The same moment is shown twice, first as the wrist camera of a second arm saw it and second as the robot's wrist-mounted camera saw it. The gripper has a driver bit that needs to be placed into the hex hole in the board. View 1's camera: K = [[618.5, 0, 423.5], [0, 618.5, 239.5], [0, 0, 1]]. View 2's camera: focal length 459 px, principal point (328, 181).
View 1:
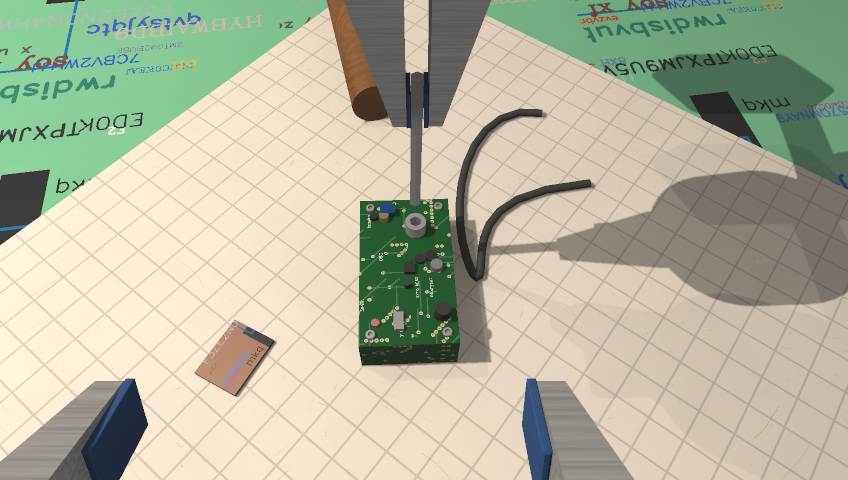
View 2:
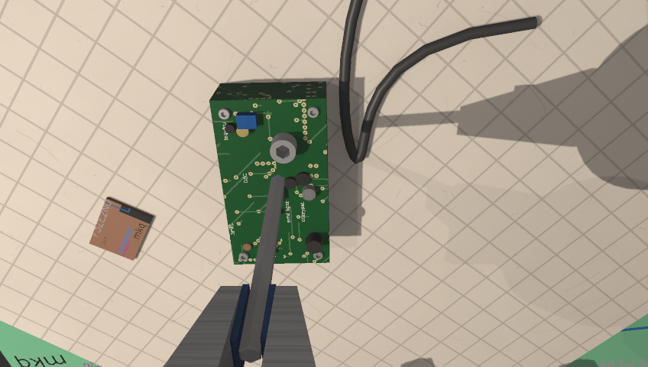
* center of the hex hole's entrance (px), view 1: (415, 221)
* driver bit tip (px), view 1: (415, 202)
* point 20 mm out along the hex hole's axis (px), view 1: (415, 197)
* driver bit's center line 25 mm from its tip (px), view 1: (415, 168)
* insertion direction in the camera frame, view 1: [-0.01, 0.55, 0.84]
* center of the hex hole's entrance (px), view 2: (282, 152)
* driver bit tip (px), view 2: (278, 180)
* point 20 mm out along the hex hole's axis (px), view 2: (278, 175)
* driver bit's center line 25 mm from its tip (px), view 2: (272, 218)
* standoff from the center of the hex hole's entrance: 19 mm
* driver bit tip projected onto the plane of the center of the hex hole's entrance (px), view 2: (282, 157)
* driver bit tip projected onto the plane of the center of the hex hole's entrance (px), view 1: (415, 225)
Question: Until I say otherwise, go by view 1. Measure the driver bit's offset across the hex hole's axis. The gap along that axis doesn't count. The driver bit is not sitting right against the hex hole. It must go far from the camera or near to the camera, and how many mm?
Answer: Far from the camera, by 2 mm.
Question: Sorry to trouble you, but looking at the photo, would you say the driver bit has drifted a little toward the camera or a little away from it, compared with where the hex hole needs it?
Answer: toward
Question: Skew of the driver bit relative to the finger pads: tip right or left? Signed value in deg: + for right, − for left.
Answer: -0.9
